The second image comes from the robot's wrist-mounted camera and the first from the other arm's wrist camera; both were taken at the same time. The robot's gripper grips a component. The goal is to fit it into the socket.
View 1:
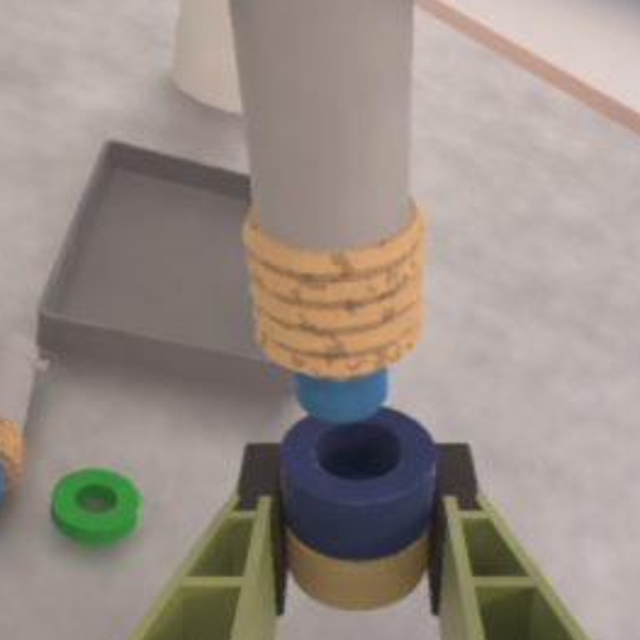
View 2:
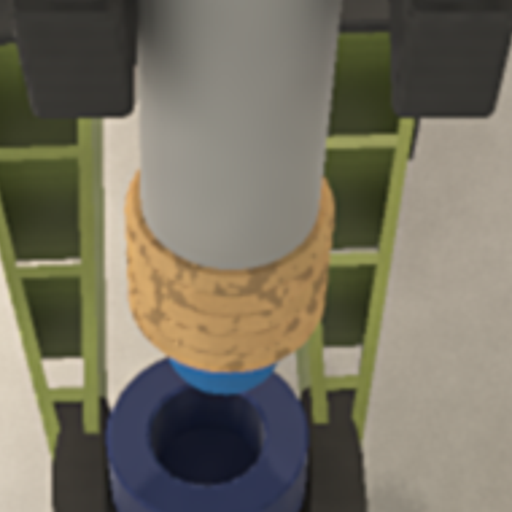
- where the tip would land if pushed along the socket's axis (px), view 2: [224, 405]
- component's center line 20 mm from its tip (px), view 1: [334, 257]
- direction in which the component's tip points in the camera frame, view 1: [0.03, 0.71, 0.70]
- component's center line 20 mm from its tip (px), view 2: [228, 234]
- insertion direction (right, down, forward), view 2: [-0.02, 0.53, 0.85]
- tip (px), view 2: [224, 348]
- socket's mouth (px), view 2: [207, 432]
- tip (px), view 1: [341, 393]
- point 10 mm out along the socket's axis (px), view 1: [357, 392]
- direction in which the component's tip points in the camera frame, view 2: [-0.04, 0.57, 0.82]
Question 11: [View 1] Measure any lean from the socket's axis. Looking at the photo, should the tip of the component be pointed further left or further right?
It should be pointed further left.
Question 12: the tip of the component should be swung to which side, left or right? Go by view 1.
left
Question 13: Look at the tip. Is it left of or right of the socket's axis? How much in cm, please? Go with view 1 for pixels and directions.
0.21 cm left
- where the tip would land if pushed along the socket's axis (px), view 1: [343, 464]
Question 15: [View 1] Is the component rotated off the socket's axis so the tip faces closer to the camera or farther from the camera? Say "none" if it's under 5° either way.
none
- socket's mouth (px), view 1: [357, 448]
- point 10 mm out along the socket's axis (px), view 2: [206, 388]
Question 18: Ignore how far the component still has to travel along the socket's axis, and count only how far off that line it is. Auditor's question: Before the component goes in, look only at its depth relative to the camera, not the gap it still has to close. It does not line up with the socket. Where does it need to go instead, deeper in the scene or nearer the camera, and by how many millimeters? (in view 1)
Deeper in the scene, 3.5 mm
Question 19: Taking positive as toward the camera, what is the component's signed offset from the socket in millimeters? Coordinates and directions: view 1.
+3.5 mm
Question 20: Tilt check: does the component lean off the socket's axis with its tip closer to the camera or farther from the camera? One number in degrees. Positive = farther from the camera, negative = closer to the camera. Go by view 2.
-3
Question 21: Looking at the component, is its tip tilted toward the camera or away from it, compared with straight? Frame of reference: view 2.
toward
